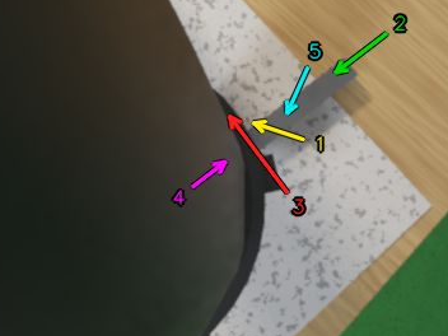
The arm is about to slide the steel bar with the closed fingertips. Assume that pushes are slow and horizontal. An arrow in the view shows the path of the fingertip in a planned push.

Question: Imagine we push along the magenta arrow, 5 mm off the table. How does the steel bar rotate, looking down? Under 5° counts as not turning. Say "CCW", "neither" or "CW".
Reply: neither
